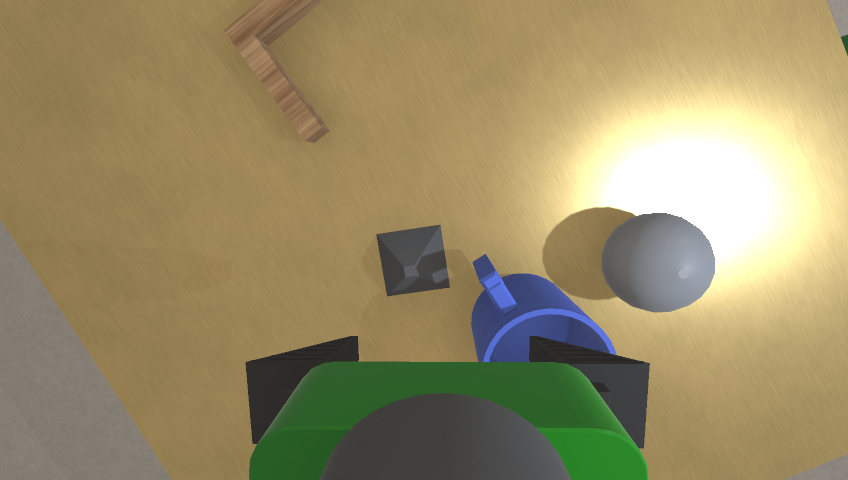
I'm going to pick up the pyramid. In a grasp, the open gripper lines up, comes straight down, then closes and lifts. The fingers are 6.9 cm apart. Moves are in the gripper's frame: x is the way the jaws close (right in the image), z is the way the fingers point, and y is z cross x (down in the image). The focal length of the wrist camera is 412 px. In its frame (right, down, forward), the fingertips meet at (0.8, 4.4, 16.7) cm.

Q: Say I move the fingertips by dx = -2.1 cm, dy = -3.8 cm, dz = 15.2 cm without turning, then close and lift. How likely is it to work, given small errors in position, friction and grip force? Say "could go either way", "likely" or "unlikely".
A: unlikely

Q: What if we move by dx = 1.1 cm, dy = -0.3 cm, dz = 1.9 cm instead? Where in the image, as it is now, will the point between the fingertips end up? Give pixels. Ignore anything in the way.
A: (466, 324)

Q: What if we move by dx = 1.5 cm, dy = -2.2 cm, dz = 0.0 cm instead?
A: (480, 294)

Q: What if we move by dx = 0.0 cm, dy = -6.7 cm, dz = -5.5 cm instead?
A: (441, 179)

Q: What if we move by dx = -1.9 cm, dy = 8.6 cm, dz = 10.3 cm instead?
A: (416, 406)
